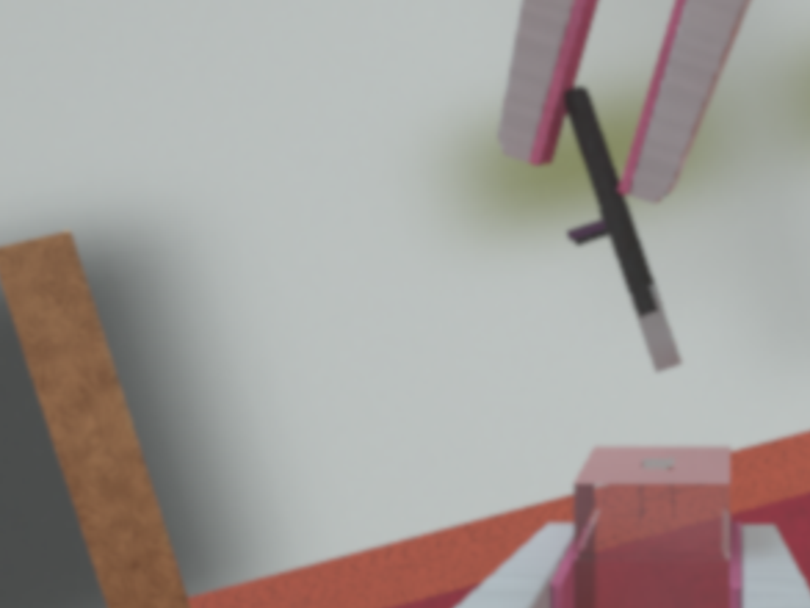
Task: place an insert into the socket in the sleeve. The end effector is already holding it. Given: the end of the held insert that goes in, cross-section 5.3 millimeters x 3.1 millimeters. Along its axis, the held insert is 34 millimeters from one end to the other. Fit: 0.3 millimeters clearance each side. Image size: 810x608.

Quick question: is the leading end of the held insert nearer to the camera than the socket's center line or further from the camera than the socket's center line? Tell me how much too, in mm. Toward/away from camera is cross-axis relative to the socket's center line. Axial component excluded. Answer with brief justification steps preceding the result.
Tip at x=669, y=368, socket at x=657, y=463
Gap along the axis ≈ 10.9 mm
Pushed straight in, it lands at x=669, y=461
Its miss has a component of 2.3 px further from the camera
Scale that way ≈ 1.92 px/mm
Offset = 2.3 / 1.92 = 1.2 mm
=> 1.2 mm further
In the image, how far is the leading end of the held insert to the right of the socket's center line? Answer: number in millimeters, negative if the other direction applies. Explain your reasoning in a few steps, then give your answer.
Tip at x=669, y=368, socket at x=657, y=463
Gap along the axis ≈ 10.9 mm
Pushed straight in, it lands at x=669, y=461
Its miss has a component of 11.7 px to the right
Scale that way ≈ 8.65 px/mm
Offset = 11.7 / 8.65 = 1.4 mm
=> 1.4
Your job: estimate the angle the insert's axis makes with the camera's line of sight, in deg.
89
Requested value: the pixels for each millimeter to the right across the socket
8.7
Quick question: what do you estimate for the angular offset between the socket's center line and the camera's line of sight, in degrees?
77
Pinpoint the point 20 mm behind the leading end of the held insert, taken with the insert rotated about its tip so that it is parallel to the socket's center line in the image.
x=669, y=193
